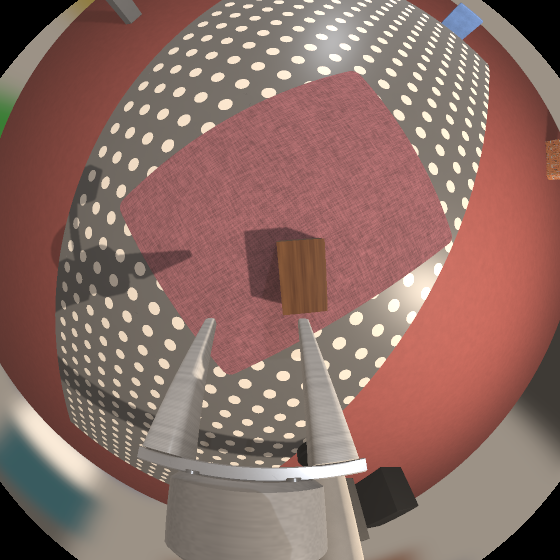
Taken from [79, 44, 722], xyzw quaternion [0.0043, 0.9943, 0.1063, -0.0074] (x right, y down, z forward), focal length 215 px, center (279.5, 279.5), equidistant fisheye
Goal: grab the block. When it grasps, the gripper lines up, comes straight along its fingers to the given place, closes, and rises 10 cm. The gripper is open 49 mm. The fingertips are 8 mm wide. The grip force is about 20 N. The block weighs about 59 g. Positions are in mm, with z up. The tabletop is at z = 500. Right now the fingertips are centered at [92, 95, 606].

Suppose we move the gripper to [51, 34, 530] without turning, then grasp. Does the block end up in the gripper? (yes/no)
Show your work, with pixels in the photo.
Open fingertips: [280, 222] and [334, 223]
Their height above the table: 30 mm
Way in: clear.
Between the pads: nothing. They close 8 mm to the side of it.
Answer: no
